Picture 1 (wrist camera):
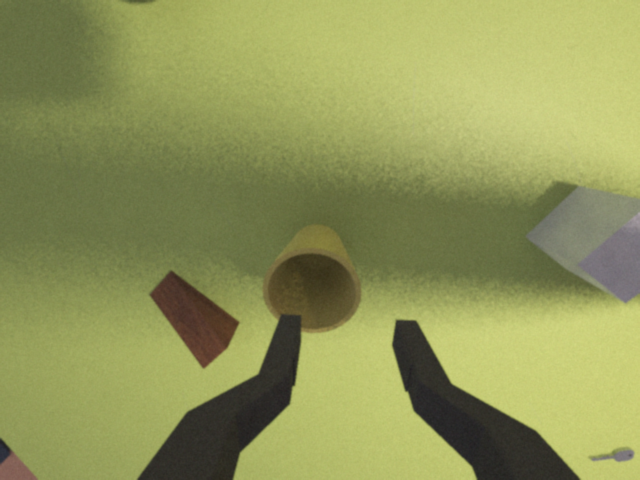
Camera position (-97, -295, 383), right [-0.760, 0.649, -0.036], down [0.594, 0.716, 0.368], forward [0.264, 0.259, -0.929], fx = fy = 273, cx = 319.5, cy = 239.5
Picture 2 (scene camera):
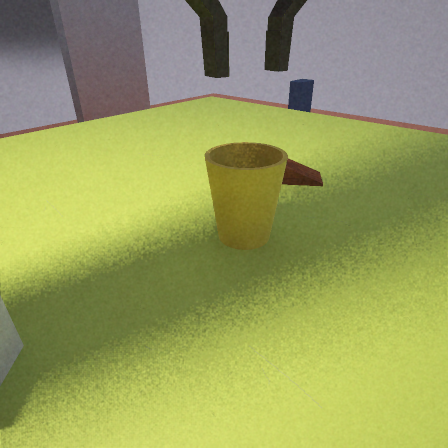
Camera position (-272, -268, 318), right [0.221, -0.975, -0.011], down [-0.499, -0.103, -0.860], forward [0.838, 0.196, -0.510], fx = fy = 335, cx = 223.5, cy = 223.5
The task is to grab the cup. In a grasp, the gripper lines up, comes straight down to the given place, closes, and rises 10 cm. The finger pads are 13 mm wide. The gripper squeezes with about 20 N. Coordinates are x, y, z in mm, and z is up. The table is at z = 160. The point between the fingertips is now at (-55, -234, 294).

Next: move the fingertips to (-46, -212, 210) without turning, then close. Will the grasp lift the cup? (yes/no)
yes

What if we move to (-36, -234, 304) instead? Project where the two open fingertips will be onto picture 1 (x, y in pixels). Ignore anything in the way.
(264, 369) and (359, 373)

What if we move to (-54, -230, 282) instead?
(308, 316) and (391, 320)

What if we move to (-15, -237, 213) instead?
(268, 278) and (320, 280)

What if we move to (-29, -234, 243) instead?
(277, 293) and (339, 296)

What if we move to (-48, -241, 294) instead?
(275, 325) and (367, 329)

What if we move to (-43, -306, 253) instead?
(192, 189) and (267, 192)

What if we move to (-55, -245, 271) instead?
(290, 280) and (368, 283)

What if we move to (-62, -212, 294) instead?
(349, 351) and (439, 356)
